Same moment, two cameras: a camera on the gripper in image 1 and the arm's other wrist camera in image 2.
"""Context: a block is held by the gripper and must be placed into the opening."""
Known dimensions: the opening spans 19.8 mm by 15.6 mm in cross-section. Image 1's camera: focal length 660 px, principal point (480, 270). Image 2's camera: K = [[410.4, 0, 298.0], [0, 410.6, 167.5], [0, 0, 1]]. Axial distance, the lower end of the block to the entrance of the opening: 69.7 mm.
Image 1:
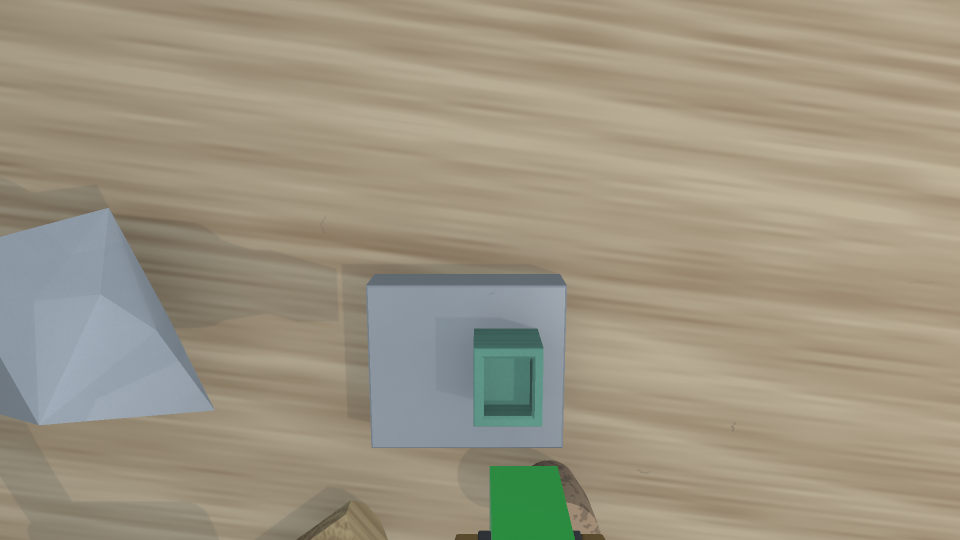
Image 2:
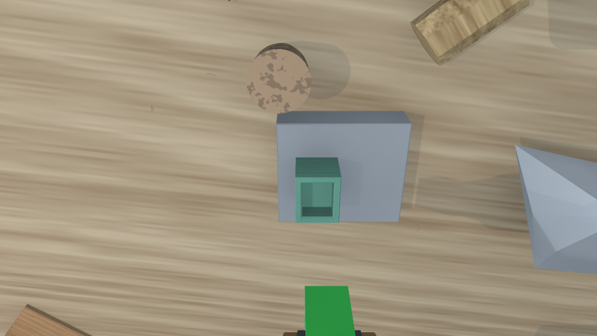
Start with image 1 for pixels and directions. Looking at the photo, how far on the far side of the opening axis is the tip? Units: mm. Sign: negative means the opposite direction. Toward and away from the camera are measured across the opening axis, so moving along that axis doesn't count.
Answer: -0.2
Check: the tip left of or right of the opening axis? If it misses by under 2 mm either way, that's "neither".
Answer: neither
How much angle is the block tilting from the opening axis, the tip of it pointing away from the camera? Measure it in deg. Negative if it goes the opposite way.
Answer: 0.0
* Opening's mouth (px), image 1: (508, 388)
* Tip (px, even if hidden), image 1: (522, 503)
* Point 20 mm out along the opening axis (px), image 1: (511, 413)
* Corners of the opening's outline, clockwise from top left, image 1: (484, 359), (532, 359), (531, 416), (484, 416)
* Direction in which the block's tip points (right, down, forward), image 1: [0.00, -0.19, 0.98]
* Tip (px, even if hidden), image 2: (325, 304)
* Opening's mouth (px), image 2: (317, 201)
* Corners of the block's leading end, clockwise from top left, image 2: (306, 286), (345, 286), (342, 322), (306, 322)
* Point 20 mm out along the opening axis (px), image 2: (319, 223)
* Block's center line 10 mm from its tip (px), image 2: (327, 327)
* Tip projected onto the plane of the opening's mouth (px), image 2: (317, 201)
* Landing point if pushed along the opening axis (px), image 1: (509, 387)
